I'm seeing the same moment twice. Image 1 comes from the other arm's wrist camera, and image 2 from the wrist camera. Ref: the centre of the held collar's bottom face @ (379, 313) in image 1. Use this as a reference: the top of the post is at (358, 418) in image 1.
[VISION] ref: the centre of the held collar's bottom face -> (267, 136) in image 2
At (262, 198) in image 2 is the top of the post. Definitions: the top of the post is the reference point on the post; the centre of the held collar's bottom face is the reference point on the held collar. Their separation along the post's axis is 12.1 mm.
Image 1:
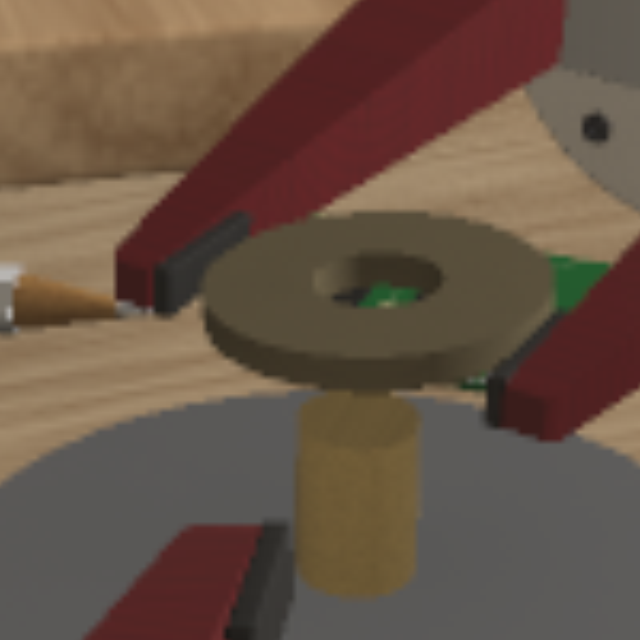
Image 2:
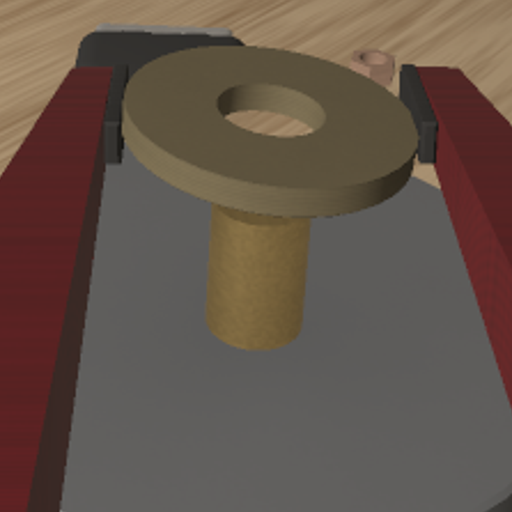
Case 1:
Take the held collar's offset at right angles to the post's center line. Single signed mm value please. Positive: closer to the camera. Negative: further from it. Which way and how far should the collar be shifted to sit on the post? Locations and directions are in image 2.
-4.0
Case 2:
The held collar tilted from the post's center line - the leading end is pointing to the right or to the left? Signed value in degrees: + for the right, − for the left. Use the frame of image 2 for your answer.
-3.9
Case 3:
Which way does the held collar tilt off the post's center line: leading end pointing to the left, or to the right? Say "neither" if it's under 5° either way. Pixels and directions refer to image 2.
neither
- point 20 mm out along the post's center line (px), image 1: (362, 264)
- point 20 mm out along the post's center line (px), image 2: (271, 73)
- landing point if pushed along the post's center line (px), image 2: (261, 213)
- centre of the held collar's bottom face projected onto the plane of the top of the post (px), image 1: (376, 404)
